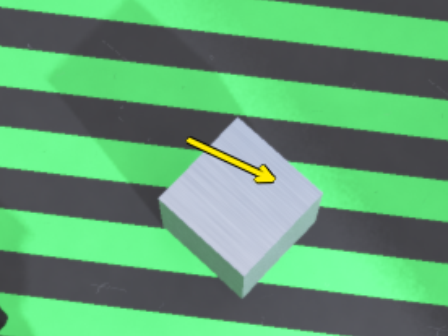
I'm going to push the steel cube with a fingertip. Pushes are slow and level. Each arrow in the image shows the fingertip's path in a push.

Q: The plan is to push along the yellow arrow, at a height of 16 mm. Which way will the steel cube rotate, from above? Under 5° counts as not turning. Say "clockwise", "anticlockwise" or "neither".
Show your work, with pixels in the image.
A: The push goes from (189, 140) to (271, 179).
In the image, it goes mostly right.
The center of mass is at (240, 210). Projected to the push's height, it's at (239, 216).
The push's line passes above the center of mass.
Pushing right, above the center of mass, turns it clockwise.
Answer: clockwise
